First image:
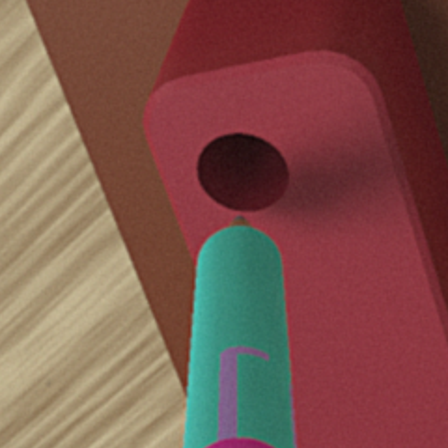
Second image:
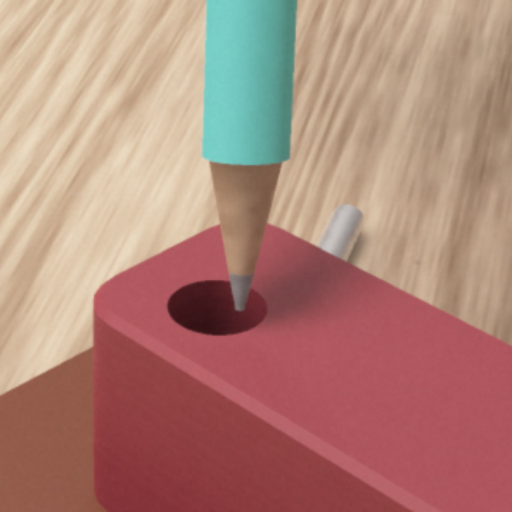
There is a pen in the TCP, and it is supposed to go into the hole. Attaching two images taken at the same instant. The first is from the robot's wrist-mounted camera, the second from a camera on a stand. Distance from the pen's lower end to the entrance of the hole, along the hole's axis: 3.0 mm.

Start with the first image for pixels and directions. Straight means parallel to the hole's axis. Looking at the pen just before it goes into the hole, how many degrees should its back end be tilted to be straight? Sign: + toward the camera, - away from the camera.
-18°

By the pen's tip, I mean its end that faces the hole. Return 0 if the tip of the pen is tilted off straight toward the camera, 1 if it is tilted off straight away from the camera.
1

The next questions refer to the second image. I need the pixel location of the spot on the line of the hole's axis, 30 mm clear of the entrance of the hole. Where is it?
(227,99)

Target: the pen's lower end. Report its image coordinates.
(240,309)

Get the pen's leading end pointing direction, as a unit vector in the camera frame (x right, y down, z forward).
[0.00, 0.95, 0.31]

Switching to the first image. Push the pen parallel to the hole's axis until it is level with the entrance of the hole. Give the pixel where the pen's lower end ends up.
(243,206)

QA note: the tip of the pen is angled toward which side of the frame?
Left

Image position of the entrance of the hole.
(242,172)

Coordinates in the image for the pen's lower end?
(239,218)

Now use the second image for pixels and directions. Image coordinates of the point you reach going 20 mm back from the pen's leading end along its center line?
(245,153)

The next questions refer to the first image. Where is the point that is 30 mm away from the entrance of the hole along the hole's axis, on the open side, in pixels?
(206,303)

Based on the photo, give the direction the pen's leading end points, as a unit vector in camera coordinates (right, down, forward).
[0.00, -0.24, 0.97]

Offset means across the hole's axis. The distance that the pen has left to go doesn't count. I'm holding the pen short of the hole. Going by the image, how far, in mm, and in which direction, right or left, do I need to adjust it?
1.3 mm, left

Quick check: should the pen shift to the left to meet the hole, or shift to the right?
It should shift to the left.

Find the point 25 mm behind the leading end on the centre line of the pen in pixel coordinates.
(239,281)

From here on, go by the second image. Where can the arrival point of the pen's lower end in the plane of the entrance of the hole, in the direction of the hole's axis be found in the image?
(238,329)

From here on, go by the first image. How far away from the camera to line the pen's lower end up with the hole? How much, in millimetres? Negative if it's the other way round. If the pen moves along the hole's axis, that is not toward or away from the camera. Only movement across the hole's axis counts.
-5.5

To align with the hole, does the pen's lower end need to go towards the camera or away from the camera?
towards

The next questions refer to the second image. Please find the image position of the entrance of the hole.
(217,307)

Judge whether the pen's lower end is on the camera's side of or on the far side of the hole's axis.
camera's side

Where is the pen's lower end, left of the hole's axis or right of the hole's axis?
right
